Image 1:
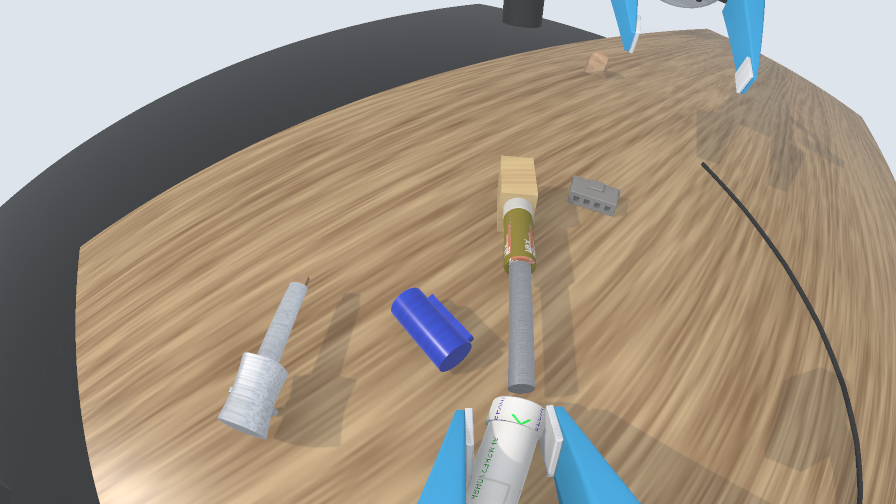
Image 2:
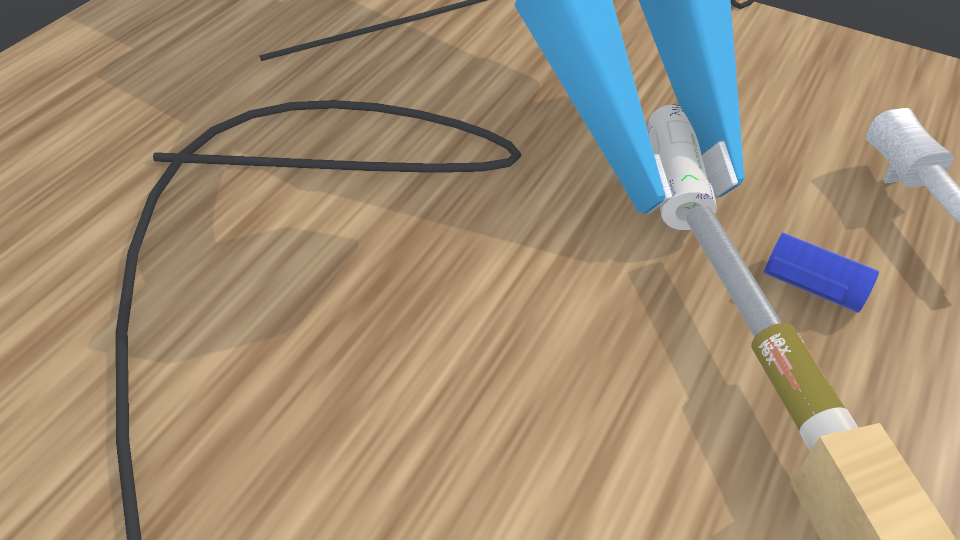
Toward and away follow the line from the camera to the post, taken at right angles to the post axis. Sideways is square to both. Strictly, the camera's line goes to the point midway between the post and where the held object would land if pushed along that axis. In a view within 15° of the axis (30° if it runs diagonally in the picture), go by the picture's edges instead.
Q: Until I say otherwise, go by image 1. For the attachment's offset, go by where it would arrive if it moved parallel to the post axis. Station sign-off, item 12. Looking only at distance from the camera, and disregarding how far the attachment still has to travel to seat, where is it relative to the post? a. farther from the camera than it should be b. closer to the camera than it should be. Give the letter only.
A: a
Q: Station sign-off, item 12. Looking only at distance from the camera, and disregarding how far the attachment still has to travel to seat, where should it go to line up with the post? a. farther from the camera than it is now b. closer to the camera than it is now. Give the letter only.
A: b
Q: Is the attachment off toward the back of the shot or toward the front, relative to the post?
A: Toward the back
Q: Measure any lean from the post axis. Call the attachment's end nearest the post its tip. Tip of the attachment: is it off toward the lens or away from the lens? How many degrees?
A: Away from the lens, 2.4°
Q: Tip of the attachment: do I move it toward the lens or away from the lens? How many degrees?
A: Toward the lens, 2.4°
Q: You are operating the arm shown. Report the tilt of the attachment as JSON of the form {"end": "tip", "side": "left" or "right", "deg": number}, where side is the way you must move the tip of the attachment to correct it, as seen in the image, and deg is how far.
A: {"end": "tip", "side": "left", "deg": 14.8}
